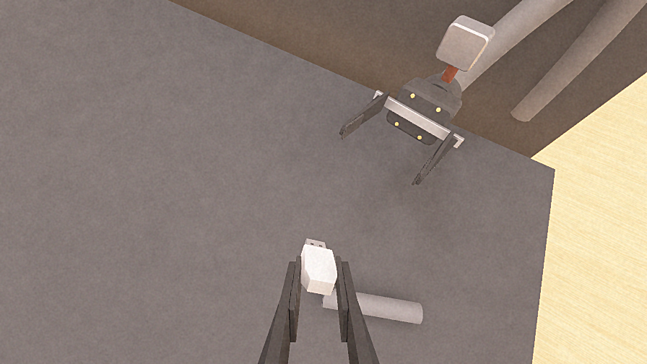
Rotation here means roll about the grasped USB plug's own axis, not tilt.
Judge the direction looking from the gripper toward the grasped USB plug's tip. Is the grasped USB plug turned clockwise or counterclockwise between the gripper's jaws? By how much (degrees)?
16.5 deg clockwise
